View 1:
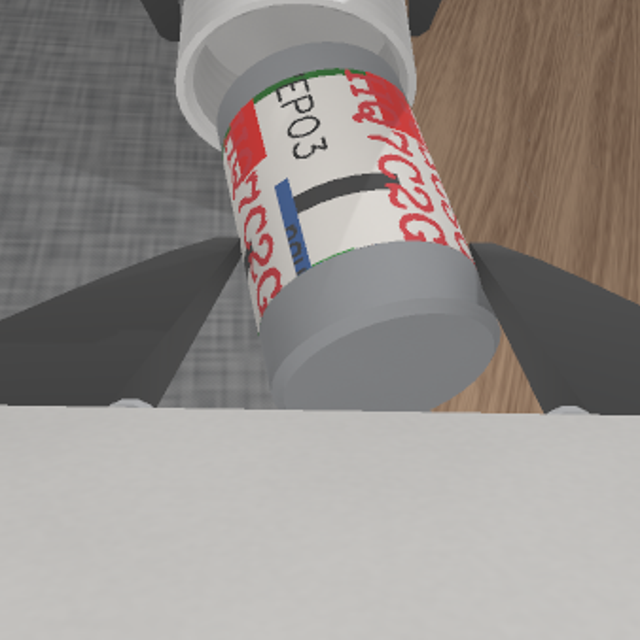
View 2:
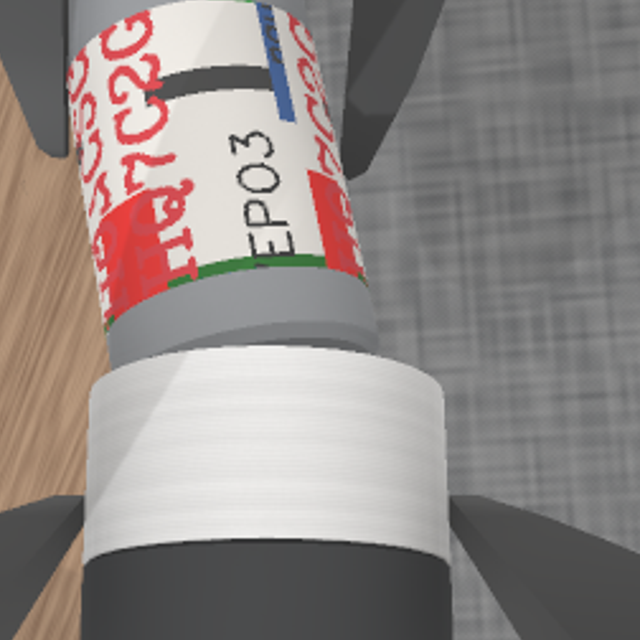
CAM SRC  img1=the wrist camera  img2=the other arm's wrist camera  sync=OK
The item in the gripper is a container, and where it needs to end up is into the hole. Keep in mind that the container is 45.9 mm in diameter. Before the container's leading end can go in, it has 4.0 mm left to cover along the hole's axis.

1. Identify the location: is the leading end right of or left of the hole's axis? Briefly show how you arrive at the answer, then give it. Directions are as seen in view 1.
Leading end at (309, 109), hole at (297, 91)
Gap along the axis ≈ 4.0 mm
Pushed straight in, it lands at (309, 98)
Its miss has a component of 11.4 px right
Scale that way ≈ 4.07 px/mm
Offset = 11.4 / 4.07 = 2.8 mm
So: right
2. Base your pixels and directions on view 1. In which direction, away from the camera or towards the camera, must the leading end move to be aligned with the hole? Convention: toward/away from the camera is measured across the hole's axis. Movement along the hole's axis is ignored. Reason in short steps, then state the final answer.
View 1: leading end at (309, 109), hole at (297, 91)
View 2: leading end at (250, 382), hole at (266, 401)
Let g be the gap along the axis, d the offset away from view 1's camera, and s the offset to the right in view 1
s ≈ 2.8 mm
In view 1 it looks 4.3 mm out along the axis: 0.69 g + 0.72 d - 0.01 s = 4.3
In view 2 it looks 3.2 mm out along the axis: 0.96 g - 0.27 d = 3.2
Solving: g = 4.0 mm, d = 2.2 mm
So: towards
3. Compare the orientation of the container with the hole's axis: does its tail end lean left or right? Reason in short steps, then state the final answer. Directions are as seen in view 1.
Leading end at (309, 109)
50 mm back along its center line: (359, 273)
If it were straight, that would be at (316, 278)
The difference has a component of 43.8 px right
At about 4.79 px/mm, that's 43.8 / 4.79 = 9.1 mm
Its tail end leans asin(9.1 / 50) = 10° that way, so its leading end points left
So: right
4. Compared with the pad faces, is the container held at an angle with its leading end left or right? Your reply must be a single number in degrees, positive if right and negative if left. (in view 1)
-15
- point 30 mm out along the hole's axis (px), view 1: (300, 184)
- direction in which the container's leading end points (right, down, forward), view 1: [-0.27, -0.73, 0.63]
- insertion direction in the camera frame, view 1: [-0.09, -0.75, 0.66]
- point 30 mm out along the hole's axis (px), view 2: (266, 235)
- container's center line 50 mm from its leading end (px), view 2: (200, 122)
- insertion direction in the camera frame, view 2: [0.00, 0.96, -0.27]
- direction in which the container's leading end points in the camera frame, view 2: [0.18, 0.95, -0.26]
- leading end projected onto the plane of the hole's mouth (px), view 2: (250, 405)
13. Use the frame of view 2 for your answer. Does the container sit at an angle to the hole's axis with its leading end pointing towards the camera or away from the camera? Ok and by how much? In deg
0°
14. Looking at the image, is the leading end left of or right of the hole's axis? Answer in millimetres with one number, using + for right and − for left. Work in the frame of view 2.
-2.8
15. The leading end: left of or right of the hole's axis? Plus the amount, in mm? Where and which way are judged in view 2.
left, 2.8 mm
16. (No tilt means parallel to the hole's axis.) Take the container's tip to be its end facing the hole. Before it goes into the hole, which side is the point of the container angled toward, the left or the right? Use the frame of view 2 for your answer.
It's angled toward the right.
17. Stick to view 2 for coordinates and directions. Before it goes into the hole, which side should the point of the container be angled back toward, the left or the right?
It should be angled back toward the left.
